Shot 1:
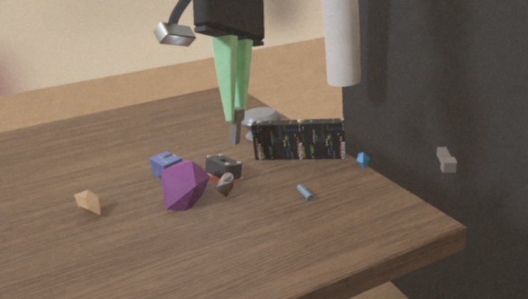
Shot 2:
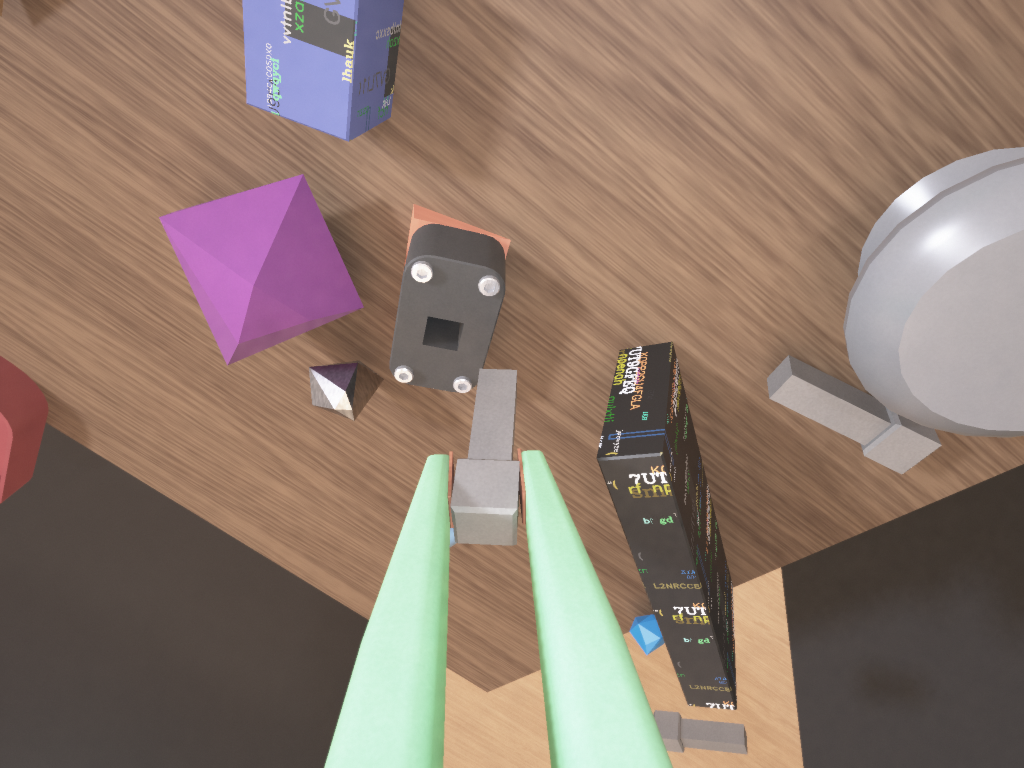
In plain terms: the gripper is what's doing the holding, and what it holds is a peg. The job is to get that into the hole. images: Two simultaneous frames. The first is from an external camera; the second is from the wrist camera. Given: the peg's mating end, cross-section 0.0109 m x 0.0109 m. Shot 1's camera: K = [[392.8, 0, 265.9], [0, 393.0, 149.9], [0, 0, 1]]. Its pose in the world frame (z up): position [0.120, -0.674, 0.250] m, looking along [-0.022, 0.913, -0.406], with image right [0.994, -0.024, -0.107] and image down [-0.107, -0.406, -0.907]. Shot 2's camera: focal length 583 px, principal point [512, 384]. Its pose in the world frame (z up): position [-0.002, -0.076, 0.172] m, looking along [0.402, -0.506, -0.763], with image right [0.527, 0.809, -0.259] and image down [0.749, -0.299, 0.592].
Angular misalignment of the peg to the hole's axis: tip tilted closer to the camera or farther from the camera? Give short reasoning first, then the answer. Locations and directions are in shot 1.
If it were straight, the peg would be seen about 78° from end-on
It's seen about 74° from end-on
Its rear end leans 78 - 74 = 4° closer to the camera, so its tip points farther from the camera
=> farther
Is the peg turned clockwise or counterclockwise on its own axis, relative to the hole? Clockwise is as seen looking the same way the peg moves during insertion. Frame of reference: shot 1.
counterclockwise
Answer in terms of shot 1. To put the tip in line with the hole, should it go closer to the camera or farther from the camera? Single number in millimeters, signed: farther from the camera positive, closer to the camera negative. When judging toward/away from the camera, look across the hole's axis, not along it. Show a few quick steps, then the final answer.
Shot 1: tip at [234, 143], hole at [224, 160]
Shot 2: tip at [498, 382], hole at [442, 334]
Let g be the gap along the axis, d the offset away from shot 1's camera, and s the offset to the right in shot 1
s ≈ 11.8 mm
In shot 1 it looks 25.1 mm out along the axis: 0.97 g + 0.26 d = 25.1
In shot 2 it looks 12.2 mm out along the axis: 0.61 g - 0.57 d + 0.55 s = 12.2
Solving: g = 22.2 mm, d = 13.7 mm
=> -13.7
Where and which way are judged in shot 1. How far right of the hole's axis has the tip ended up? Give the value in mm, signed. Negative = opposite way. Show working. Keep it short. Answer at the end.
Tip at [234, 143], hole at [224, 160]
Gap along the axis ≈ 22.4 mm
Pushed straight in, it lands at [233, 158]
Its miss has a component of 8.5 px right
Scale that way ≈ 0.72 px/mm
Offset = 8.5 / 0.72 = 11.8 mm
=> +11.8
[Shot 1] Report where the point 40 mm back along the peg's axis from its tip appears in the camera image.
[236, 115]
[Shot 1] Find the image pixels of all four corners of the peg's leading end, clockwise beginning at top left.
[228, 143], [233, 141], [239, 143], [235, 144]
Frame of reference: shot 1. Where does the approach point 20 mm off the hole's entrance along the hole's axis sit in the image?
[225, 146]
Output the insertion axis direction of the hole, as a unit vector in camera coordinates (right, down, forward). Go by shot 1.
[-0.10, 0.97, 0.22]
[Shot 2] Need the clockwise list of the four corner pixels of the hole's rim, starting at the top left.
[427, 316], [464, 323], [457, 351], [422, 344]
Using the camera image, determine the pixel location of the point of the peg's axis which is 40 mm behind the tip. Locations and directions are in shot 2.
[487, 494]
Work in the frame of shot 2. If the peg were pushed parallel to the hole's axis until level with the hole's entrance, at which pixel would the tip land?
[498, 336]
